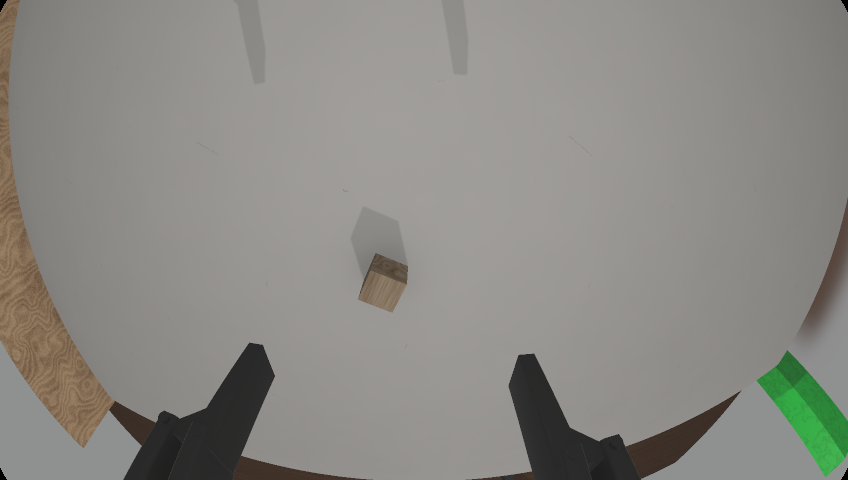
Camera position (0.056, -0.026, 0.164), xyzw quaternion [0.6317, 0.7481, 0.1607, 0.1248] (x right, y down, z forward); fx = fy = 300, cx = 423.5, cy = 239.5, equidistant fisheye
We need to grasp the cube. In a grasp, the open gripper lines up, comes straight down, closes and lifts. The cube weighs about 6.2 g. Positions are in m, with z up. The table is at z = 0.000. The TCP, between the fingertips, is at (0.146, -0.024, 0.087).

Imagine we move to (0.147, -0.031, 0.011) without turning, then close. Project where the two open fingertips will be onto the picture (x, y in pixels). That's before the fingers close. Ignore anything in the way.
(307, 272) and (469, 277)

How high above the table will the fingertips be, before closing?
0.011 m

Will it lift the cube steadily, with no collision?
Yes

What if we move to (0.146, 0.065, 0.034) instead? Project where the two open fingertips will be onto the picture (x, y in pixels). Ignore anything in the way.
(465, 317) and (612, 309)

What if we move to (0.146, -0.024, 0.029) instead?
(308, 288) and (486, 293)
